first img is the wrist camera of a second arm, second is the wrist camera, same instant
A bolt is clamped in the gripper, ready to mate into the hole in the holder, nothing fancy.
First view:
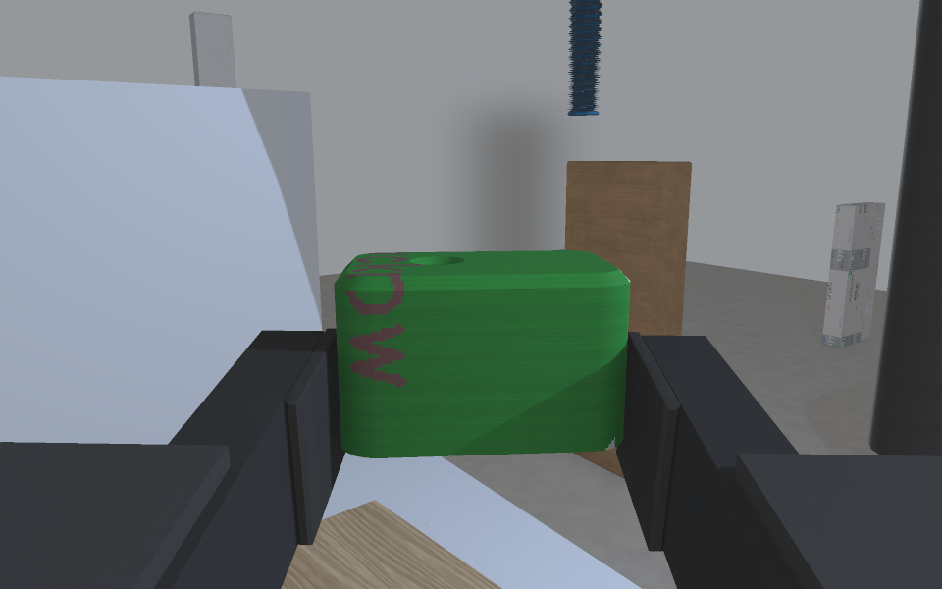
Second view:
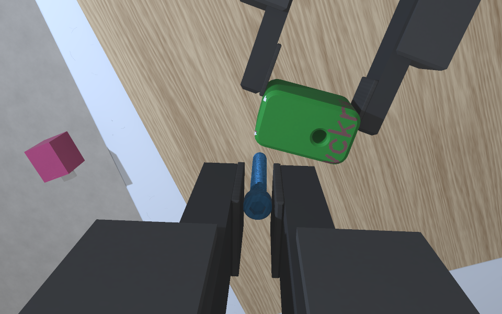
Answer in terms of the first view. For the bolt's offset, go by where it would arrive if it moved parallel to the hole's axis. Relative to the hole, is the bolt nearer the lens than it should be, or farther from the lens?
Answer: Farther
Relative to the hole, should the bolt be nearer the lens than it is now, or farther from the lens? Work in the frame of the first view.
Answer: Nearer
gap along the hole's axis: 16.9 mm
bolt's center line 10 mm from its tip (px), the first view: [585, 28]
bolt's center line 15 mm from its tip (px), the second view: [258, 179]
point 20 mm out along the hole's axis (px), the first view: [434, 84]
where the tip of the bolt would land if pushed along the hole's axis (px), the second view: [262, 138]
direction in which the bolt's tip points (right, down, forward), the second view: [0.04, -0.36, 0.93]
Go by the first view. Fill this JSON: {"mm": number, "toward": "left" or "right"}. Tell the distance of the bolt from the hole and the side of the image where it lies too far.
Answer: {"mm": 17.4, "toward": "right"}
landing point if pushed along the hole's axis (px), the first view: [579, 252]
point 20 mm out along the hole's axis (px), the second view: [327, 162]
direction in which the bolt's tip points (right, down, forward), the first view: [0.02, 0.97, 0.25]
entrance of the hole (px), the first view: [437, 260]
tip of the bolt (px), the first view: [583, 115]
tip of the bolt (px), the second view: [259, 158]
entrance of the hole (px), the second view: [319, 137]
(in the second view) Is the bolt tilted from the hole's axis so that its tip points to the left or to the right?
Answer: left
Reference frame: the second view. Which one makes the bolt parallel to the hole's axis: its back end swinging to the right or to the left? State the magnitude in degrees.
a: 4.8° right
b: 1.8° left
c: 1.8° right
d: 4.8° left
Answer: b
